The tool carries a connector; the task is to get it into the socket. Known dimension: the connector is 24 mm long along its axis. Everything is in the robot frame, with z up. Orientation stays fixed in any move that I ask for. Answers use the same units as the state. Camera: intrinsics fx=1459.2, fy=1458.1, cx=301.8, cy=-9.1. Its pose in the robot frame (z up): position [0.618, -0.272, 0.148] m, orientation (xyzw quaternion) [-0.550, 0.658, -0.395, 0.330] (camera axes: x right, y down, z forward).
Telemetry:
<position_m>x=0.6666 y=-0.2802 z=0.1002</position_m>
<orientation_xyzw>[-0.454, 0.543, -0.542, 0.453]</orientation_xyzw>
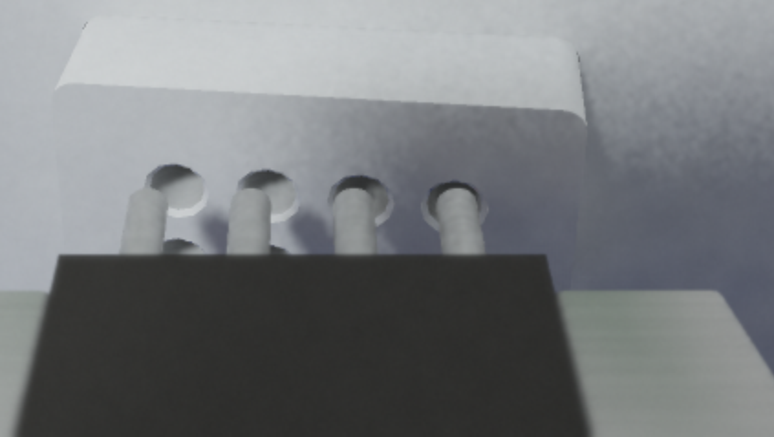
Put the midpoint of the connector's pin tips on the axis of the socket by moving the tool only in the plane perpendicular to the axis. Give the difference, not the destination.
x=0.0000 y=0.0000 z=-0.0042
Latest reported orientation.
[-0.454, 0.543, -0.542, 0.453]
